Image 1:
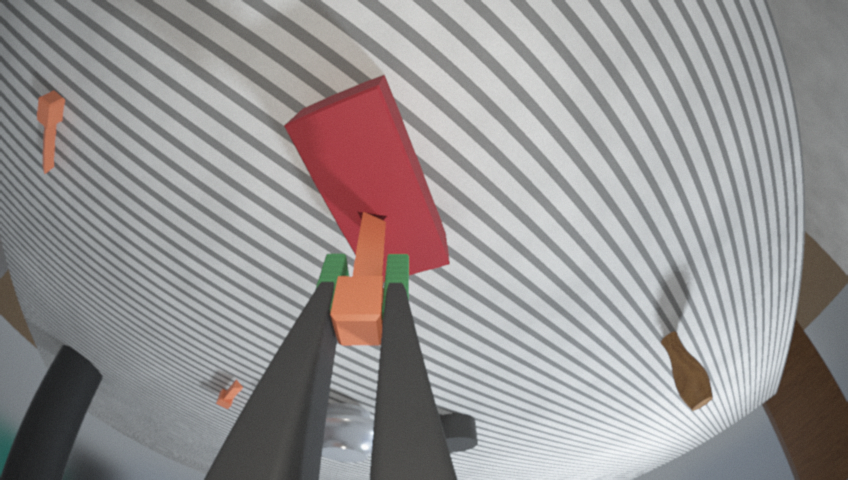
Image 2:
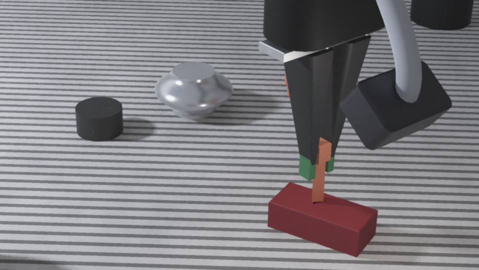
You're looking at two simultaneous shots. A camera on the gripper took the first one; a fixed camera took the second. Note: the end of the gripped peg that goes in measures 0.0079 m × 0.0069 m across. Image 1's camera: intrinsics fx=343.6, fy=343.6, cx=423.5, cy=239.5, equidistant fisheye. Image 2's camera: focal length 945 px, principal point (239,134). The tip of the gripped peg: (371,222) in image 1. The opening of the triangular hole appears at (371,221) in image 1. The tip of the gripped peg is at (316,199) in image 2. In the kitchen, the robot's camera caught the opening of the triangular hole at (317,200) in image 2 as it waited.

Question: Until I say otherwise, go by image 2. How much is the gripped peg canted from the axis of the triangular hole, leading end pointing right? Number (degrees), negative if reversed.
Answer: 1

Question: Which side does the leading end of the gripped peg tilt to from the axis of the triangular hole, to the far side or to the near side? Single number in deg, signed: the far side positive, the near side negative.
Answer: 1

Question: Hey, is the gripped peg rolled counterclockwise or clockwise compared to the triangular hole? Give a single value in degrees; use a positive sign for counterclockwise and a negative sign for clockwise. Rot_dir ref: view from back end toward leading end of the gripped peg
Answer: -20

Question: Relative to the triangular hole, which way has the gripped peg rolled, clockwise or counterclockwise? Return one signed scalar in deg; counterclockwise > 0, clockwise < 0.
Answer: -20
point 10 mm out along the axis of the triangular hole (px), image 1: (367,239)
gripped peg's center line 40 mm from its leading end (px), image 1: (359,318)
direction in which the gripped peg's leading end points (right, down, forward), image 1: [-0.05, -0.59, 0.81]
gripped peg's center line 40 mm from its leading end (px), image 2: (319,147)
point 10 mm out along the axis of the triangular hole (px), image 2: (318,187)
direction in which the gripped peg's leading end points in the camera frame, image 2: [0.00, 0.86, 0.50]
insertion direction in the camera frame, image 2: [-0.02, 0.87, 0.49]
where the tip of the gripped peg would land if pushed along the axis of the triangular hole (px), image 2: (316,200)
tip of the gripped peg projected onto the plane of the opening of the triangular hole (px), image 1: (371,221)
